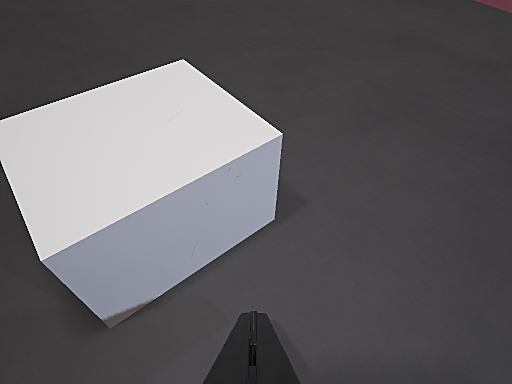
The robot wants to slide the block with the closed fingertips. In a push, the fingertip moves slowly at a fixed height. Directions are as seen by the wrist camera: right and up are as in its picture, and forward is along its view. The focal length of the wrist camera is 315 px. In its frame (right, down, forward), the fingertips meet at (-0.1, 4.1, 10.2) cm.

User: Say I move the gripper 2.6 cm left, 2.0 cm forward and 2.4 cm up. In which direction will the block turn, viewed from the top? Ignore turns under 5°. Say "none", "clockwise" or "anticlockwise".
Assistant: none

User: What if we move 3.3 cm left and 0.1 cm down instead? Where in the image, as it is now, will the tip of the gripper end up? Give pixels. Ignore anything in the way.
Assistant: (152, 322)

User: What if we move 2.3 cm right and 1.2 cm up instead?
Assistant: (326, 284)
